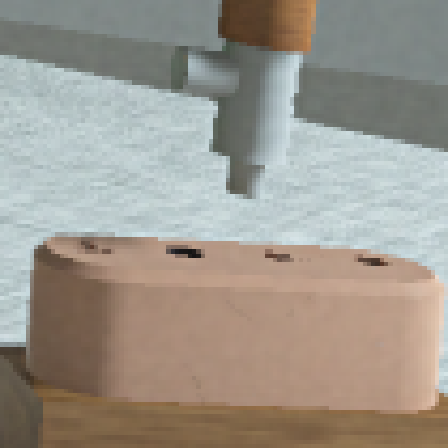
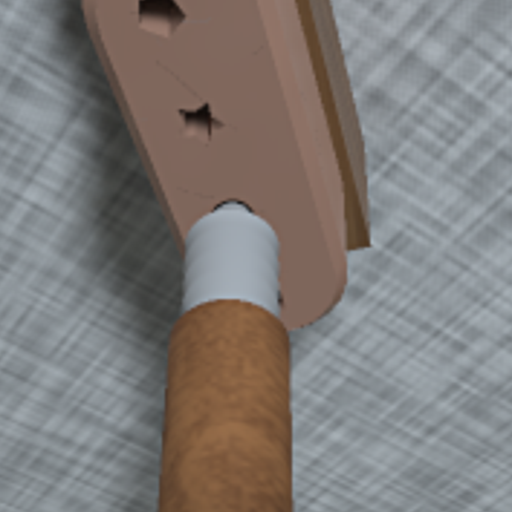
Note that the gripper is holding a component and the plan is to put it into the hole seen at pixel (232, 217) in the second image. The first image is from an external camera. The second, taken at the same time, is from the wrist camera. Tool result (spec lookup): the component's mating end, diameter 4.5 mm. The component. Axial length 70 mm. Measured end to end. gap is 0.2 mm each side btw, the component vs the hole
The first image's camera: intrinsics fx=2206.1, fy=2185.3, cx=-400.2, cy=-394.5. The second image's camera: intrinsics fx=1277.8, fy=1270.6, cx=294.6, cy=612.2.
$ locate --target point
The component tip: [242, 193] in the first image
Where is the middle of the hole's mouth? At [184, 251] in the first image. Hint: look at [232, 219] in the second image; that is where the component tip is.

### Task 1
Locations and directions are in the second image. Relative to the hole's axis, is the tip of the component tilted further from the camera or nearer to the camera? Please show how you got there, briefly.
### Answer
If it were straight, the component would be seen about 40° from end-on
It's seen about 36° from end-on
Its rear end leans 40 - 36 = 4° nearer to the camera, so its tip points further from the camera
Answer: further
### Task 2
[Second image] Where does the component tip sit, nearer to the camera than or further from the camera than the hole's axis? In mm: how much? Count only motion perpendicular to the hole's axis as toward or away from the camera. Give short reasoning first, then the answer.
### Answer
The second image: tip at [232, 219], hole at [232, 217]
The first image: tip at [242, 193], hole at [184, 251]
Let g be the gap along the axis, d the offset away from the second image's camera, and s the offset to the right in the second image
s ≈ 0.0 mm
In the second image it looks 0.2 mm out along the axis: 0.64 g + 0.77 d = 0.2
In the first image it looks 8.8 mm out along the axis: 0.97 g - 0.02 d - 0.23 s = 8.8
Solving: g = 8.9 mm, d = -7.2 mm
Answer: 7.2 mm nearer
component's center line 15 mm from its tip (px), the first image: [257, 86]
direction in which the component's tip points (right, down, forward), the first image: [-0.14, 0.99, -0.01]
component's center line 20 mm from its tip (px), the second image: [229, 339]
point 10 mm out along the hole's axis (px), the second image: [231, 274]
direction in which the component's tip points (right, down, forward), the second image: [-0.01, -0.80, 0.59]
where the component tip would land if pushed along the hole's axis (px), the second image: [234, 168]
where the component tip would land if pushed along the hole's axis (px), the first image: [237, 258]
